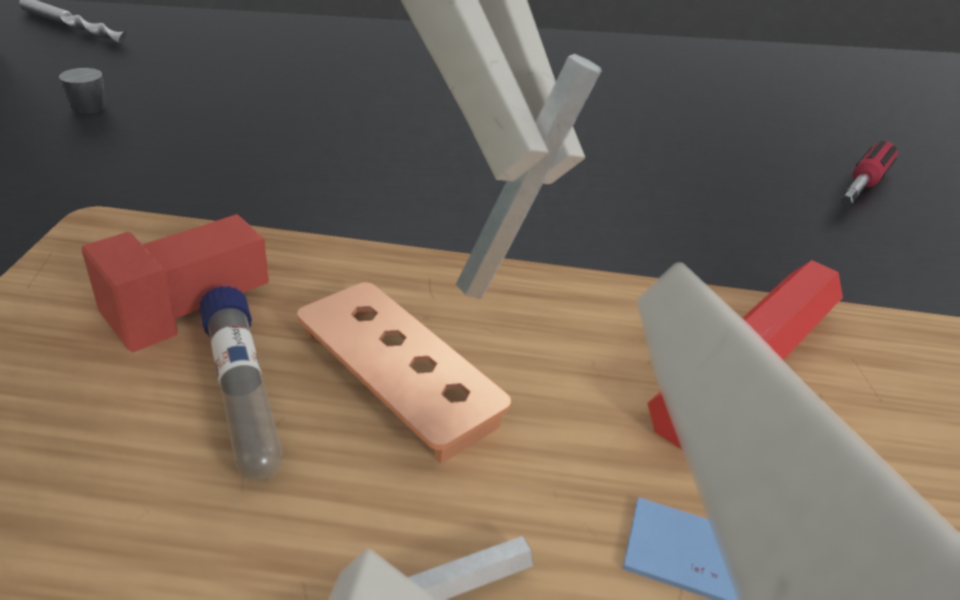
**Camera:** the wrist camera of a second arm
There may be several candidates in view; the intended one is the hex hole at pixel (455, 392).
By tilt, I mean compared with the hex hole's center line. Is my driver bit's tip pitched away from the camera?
No.

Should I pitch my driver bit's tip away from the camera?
Yes.

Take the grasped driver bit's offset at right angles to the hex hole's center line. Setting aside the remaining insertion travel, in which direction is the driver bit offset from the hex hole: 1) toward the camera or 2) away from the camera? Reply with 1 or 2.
1

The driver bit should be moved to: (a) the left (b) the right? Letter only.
a

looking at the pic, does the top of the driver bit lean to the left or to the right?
right

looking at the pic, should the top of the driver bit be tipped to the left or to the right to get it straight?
left
